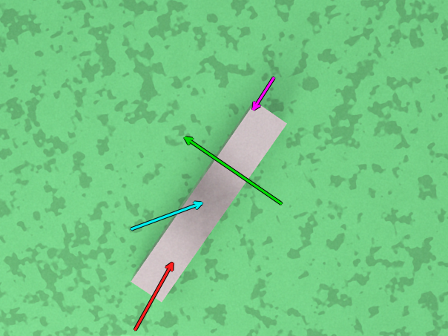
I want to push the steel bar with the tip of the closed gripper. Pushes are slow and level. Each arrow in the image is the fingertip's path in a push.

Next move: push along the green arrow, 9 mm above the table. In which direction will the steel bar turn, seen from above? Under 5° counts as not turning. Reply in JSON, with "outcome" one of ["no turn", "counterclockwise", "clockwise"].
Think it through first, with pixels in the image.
The push goes from (281, 203) to (185, 137).
In the image, it goes mostly left.
The center of mass is at (206, 202).
The push's line passes above the center of mass.
Pushing left, above the center of mass, turns it counterclockwise.
Answer: {"outcome": "counterclockwise"}
